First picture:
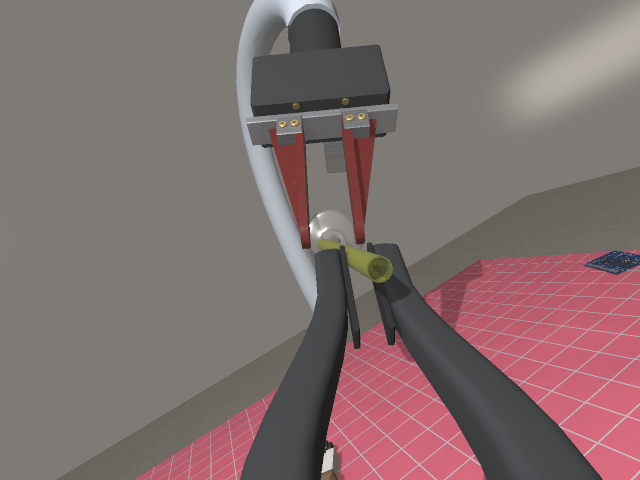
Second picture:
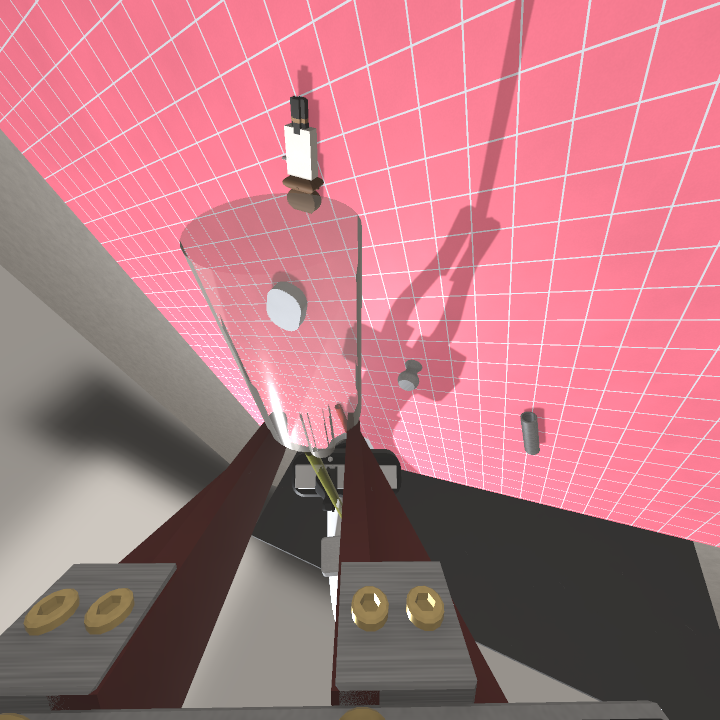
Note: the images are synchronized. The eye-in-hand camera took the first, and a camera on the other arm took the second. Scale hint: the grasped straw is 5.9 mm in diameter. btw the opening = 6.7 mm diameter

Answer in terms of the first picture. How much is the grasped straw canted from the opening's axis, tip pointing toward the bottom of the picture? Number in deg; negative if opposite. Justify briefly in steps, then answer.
Tip at [322, 244]
50 mm back along its center line: [336, 250]
If it were straight, that would be at [323, 252]
The difference has a component of 2.2 px toward the top of the picture
At about 2.53 px/mm, that's 2.2 / 2.53 = 0.9 mm
Its back end leans asin(0.9 / 50) = 1° that way, so its tip points toward the bottom of the picture
Answer: 1
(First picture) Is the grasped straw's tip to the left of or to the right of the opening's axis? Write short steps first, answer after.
Tip at [322, 244], opening at [334, 242]
Gap along the axis ≈ 5.0 mm
Pushed straight in, it lands at [322, 243]
Its miss has a component of 12.1 px to the left
Scale that way ≈ 1.87 px/mm
Offset = 12.1 / 1.87 = 6.5 mm
Answer: Left
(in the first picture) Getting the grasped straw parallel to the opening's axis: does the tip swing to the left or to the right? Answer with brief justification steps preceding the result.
Tip at [322, 244]
50 mm back along its center line: [336, 250]
If it were straight, that would be at [323, 252]
The difference has a component of 12.4 px to the right
At about 2.53 px/mm, that's 12.4 / 2.53 = 4.9 mm
Its back end leans asin(4.9 / 50) = 6° that way, so its tip points to the left
Answer: Right
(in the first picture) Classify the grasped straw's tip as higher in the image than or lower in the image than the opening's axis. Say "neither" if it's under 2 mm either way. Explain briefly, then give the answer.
Tip at [322, 244], opening at [334, 242]
Gap along the axis ≈ 5.0 mm
Pushed straight in, it lands at [322, 243]
Its miss has a component of 0.8 px toward the bottom of the picture
Scale that way ≈ 1.87 px/mm
Offset = 0.8 / 1.87 = 0.4 mm
Answer: neither
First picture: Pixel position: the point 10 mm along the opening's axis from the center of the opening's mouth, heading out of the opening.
[335, 243]
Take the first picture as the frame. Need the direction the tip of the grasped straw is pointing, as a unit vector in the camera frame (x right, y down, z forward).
[-0.10, -0.04, 0.99]
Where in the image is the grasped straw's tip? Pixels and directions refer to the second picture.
[310, 450]
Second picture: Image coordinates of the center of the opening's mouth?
[322, 445]
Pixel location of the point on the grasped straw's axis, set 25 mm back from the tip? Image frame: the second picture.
[320, 469]
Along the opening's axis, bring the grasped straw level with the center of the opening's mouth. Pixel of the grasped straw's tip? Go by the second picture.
[309, 446]
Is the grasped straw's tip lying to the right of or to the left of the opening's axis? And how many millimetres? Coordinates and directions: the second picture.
6.2 mm left
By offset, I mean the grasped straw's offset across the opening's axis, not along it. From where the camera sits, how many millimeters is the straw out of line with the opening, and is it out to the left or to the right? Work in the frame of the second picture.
6.2 mm, to the left
